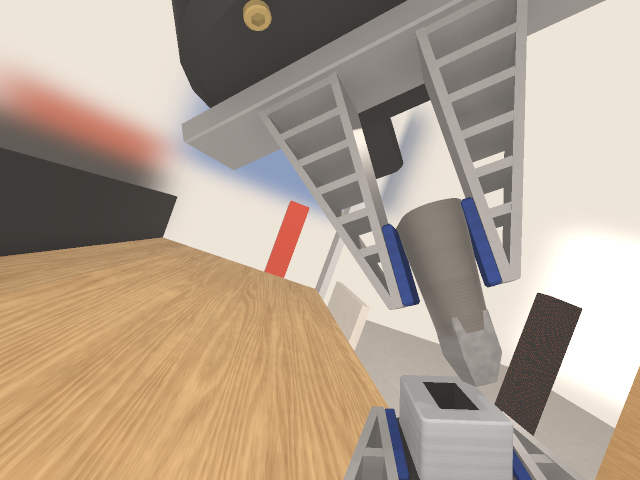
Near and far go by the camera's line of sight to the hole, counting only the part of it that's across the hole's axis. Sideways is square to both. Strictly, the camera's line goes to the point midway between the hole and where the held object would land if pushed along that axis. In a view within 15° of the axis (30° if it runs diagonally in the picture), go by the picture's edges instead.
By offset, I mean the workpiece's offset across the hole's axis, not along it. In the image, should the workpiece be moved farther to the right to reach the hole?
No

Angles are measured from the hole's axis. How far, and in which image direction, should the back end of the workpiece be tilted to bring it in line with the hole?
18.3° to the right

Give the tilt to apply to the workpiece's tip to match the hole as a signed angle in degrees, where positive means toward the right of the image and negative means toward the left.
-18.3°

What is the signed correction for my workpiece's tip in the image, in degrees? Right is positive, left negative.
-18.3°

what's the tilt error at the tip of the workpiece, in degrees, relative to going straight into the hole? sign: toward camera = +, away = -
+6.6°

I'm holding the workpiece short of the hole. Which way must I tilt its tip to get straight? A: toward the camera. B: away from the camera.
B

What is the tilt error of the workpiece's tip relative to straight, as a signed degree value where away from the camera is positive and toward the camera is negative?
-6.6°

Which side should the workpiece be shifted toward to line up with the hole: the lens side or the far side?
the far side

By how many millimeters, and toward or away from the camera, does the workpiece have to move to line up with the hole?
1.5 mm away from the camera.
